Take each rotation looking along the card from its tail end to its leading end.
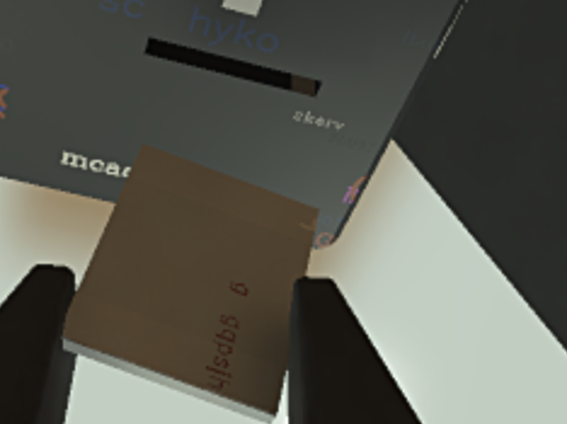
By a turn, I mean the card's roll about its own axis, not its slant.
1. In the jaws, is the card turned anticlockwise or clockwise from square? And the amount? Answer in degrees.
clockwise, 15 degrees
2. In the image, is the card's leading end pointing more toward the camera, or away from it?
away
